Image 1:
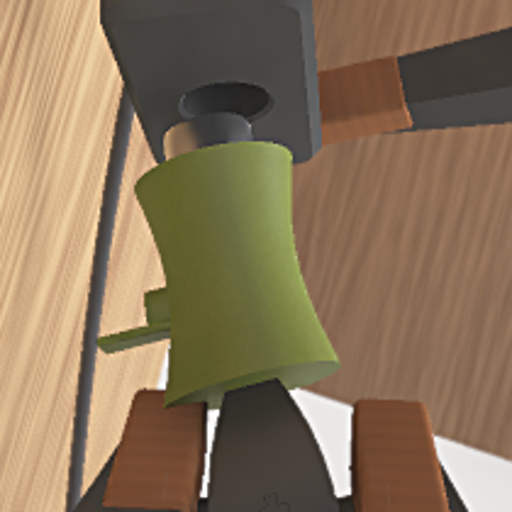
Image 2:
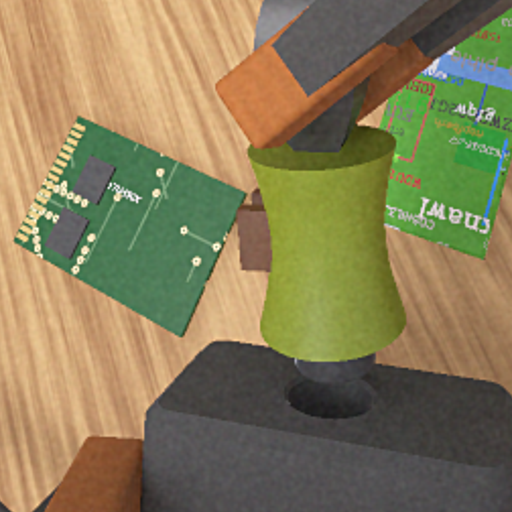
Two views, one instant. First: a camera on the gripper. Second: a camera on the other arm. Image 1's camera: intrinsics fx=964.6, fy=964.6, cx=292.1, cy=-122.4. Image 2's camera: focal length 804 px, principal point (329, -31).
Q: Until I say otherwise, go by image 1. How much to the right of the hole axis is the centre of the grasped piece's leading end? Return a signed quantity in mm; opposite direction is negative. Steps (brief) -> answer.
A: Leading end at (205, 130), hole at (226, 105)
Gap along the axis ≈ 3.5 mm
Pushed straight in, it lands at (205, 107)
Its miss has a component of 21.2 px left
Scale that way ≈ 6.98 px/mm
Offset = 21.2 / 6.98 = 3.0 mm
So: -3.0
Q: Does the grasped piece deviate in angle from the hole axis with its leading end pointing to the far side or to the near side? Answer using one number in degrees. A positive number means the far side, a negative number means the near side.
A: -4
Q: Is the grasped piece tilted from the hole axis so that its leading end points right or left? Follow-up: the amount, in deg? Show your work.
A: Leading end at (205, 130)
30 mm back along its center line: (248, 358)
If it were straight, that would be at (212, 360)
The difference has a component of 36.0 px right
At about 8.18 px/mm, that's 36.0 / 8.18 = 4.4 mm
Its back end leans asin(4.4 / 30) = 8° that way, so its leading end points left
So: Left, 8°
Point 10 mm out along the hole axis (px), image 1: (229, 171)
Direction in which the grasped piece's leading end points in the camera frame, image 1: [-0.23, -0.79, 0.57]
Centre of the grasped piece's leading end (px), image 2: (335, 360)
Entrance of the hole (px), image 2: (330, 393)
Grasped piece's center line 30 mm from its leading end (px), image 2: (323, 167)
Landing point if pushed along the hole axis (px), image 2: (334, 384)
